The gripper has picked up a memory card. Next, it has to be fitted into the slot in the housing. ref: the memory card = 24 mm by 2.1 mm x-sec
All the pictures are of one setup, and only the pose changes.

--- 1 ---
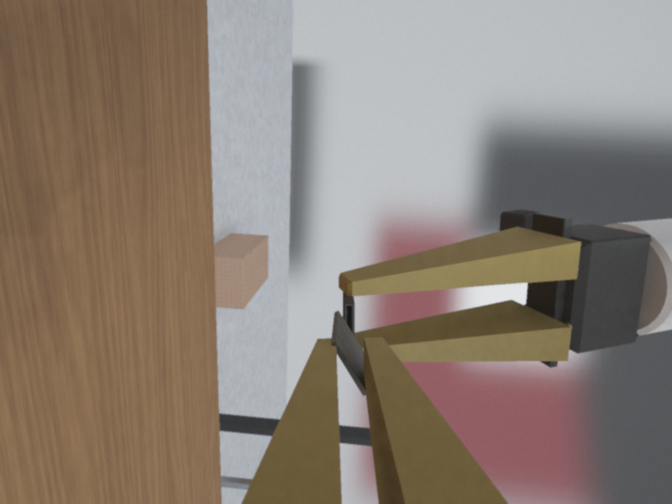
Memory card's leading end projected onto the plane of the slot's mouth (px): (349, 324)

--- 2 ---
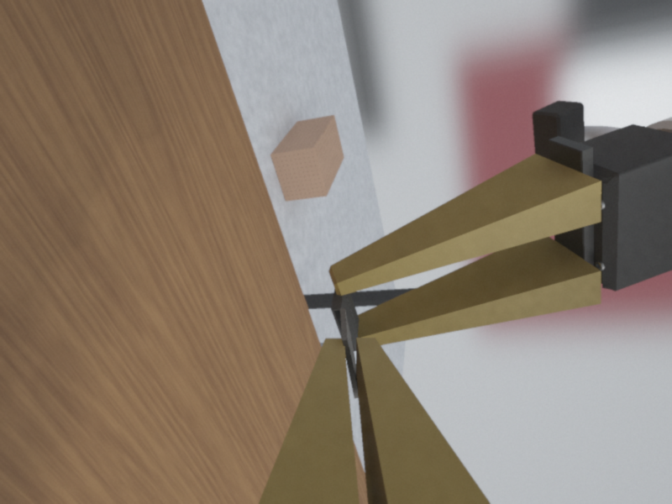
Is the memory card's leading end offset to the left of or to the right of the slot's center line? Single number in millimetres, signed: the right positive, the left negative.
1.8
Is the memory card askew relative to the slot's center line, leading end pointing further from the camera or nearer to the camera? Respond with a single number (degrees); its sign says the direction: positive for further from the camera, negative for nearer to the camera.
19
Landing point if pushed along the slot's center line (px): (349, 321)

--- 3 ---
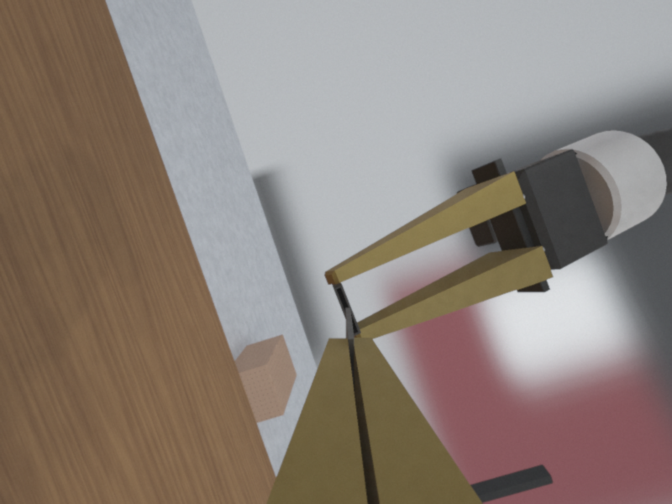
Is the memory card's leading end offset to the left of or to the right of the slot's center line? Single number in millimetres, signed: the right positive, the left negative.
-2.0
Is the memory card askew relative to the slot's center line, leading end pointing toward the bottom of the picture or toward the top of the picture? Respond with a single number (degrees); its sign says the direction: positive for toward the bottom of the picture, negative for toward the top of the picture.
-11
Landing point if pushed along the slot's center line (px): (343, 320)

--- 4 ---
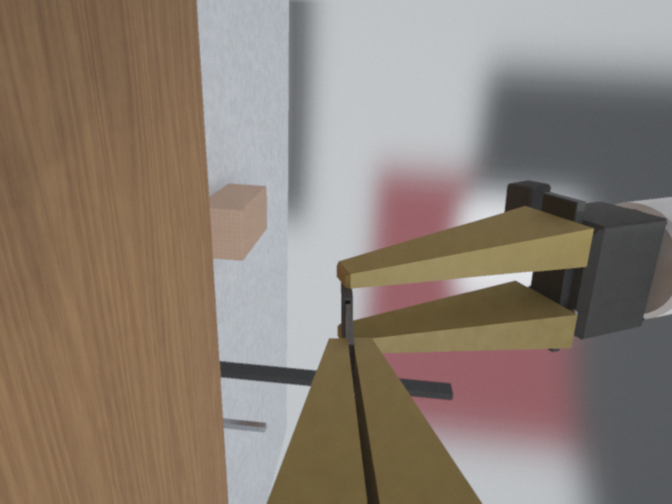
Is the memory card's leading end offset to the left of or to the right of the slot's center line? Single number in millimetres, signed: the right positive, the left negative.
0.0
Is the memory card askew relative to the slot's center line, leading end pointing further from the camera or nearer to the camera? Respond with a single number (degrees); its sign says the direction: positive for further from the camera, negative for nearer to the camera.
0
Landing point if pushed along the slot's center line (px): (347, 325)

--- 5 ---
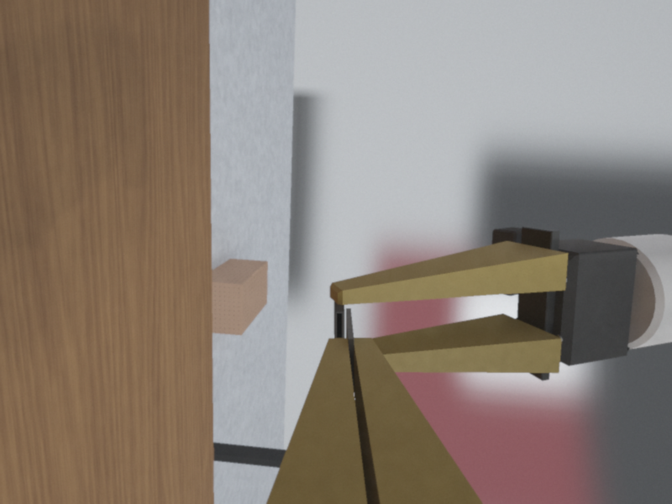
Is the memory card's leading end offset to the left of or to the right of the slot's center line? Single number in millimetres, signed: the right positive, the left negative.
4.2
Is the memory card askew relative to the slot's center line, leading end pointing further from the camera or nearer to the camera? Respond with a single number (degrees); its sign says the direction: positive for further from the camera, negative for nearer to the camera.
-3
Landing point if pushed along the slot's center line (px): (347, 325)

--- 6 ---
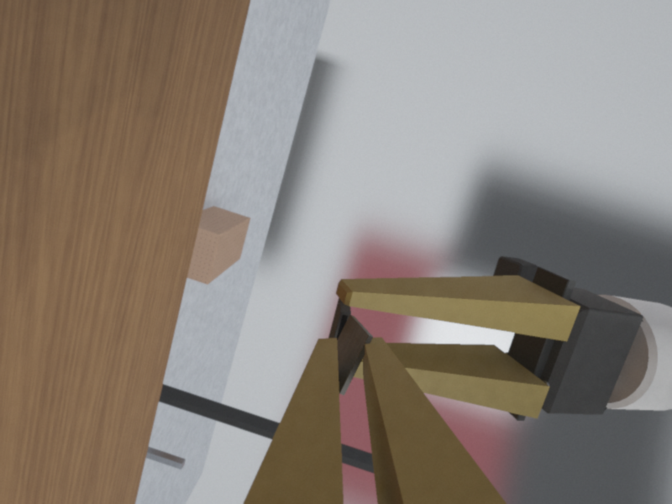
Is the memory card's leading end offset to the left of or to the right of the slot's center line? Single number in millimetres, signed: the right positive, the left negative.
0.5
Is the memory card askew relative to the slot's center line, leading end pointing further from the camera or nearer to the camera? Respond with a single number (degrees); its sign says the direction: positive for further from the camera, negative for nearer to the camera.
7
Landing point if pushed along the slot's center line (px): (339, 336)

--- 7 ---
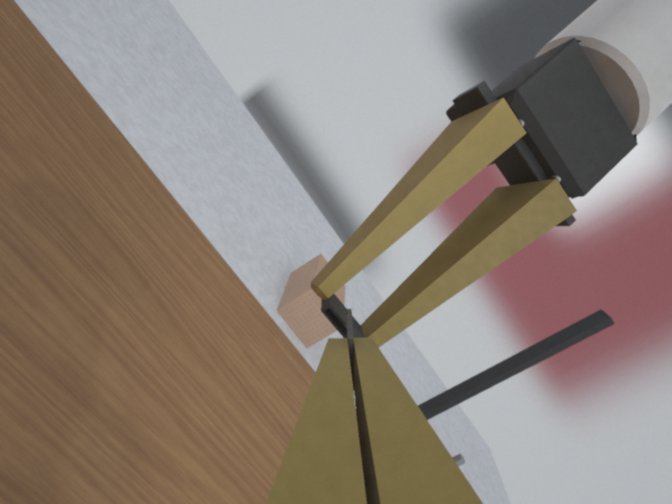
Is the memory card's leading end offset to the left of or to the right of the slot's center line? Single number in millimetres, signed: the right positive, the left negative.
2.1
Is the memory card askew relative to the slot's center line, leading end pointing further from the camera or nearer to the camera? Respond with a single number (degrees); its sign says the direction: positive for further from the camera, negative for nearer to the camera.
2
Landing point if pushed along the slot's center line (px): (348, 332)
